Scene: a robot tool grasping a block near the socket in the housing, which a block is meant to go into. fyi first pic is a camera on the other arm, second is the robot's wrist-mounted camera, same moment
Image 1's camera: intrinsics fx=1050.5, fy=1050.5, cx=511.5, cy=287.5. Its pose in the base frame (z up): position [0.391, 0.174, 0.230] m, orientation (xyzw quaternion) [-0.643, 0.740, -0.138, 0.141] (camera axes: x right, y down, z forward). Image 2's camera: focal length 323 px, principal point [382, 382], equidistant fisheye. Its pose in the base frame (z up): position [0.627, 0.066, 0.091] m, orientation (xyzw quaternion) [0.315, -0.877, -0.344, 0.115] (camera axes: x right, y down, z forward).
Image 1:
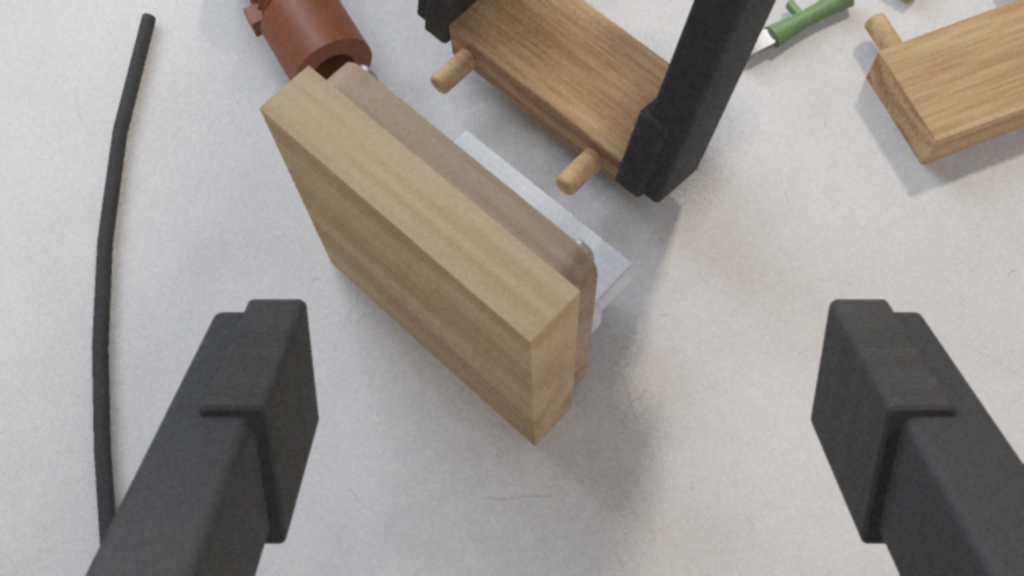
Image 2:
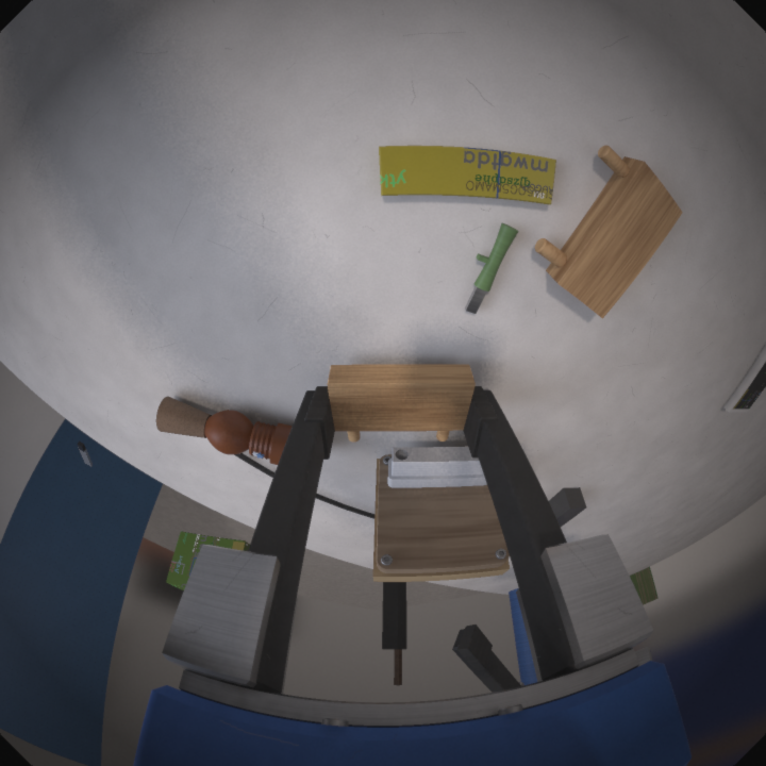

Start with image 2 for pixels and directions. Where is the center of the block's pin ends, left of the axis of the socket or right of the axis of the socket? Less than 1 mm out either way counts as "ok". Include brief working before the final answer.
Leading end at [398, 438], socket at [444, 454]
Gap along the axis ≈ 8.2 mm
Pushed straight in, it lands at [397, 447]
Its miss has a component of 47.3 px left
Scale that way ≈ 1.85 px/mm
Offset = 47.3 / 1.85 = 25.6 mm
Answer: left
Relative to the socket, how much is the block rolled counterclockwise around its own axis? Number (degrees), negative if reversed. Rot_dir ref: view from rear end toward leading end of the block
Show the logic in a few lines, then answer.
Across its leading end, its midline runs from [348, 438] to [447, 437]
Matched to the socket, that would run from [348, 437] to [447, 437]
So it's rolled about 1° counterclockwise
Answer: 1
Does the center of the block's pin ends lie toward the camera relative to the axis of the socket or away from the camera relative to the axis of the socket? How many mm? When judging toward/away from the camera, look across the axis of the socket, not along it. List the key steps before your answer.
Image 2: leading end at [398, 438], socket at [444, 454]
Image 1: leading end at [498, 136], socket at [547, 204]
Let g be the gap along the axis, d the offset away from image 2's camera, and s the offset to the right in image 2
s ≈ -25.5 mm
In image 2 it looks 2.5 mm out along the axis: 0.59 g + 0.8 d + 0.1 s = 2.5
In image 1 it looks 3.3 mm out along the axis: 0.94 g - 0.3 d + 0.17 s = 3.3
Solving: g = 8.2 mm, d = 0.3 mm
Answer: away, 0.3 mm
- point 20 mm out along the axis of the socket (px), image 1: [600, 152]
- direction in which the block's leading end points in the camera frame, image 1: [-0.68, 0.68, -0.26]
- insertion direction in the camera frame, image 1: [-0.68, 0.68, -0.26]
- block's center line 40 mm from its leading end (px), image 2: [401, 381]
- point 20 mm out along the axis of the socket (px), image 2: [450, 430]
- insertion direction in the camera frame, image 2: [0.00, 0.74, 0.68]
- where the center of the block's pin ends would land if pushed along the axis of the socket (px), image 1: [477, 155]
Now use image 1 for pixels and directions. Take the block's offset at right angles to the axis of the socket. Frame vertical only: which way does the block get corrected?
Toward the bottom
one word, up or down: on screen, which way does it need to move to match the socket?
down
